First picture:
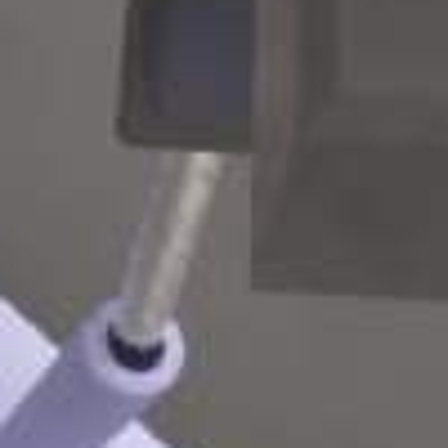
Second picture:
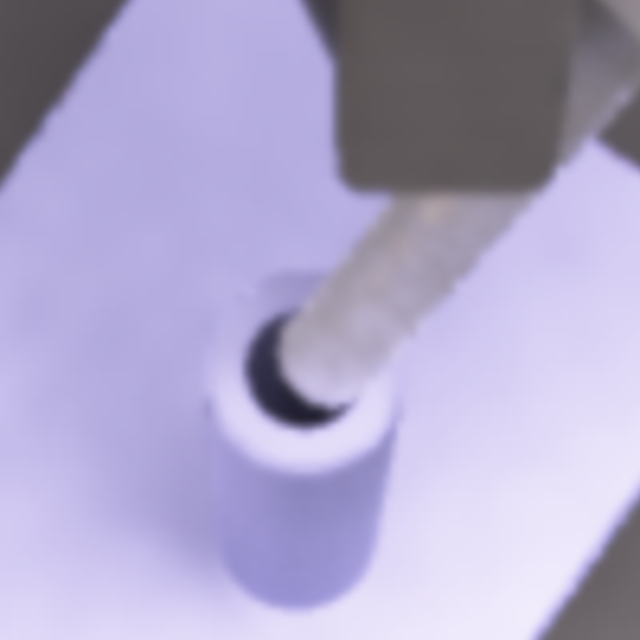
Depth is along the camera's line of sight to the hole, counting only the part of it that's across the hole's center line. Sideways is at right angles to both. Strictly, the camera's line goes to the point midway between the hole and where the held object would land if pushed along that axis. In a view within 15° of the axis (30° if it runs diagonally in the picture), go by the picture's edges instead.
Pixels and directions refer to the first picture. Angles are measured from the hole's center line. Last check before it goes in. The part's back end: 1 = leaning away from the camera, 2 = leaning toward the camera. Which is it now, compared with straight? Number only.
1

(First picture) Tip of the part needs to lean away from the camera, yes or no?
Yes

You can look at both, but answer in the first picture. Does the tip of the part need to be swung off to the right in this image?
No.

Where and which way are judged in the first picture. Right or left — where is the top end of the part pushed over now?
It is pushed over to the left.

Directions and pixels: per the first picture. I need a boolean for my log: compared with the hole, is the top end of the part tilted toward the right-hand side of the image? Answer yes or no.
no
